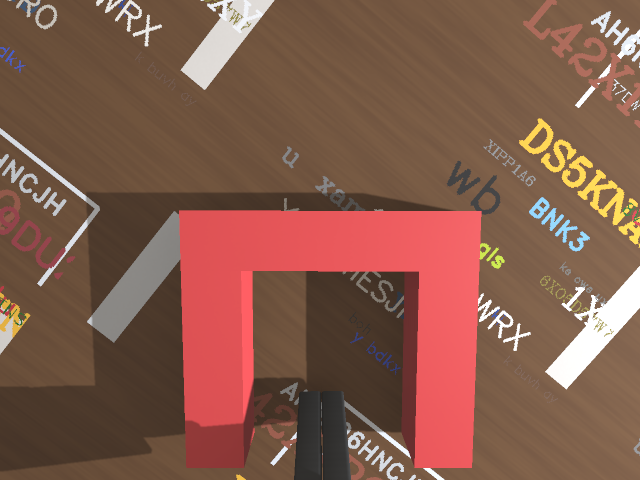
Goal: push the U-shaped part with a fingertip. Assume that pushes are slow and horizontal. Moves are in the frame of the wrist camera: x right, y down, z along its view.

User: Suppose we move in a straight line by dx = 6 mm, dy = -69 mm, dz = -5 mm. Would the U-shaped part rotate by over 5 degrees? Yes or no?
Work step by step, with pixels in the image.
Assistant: The push goes from [321, 407] to [340, 186].
In the image, it goes mostly up.
The center of mass is at [329, 309].
The push's line passes through the center of mass.
Pushing up, through the center of mass, slides it with almost no turn.
Answer: No
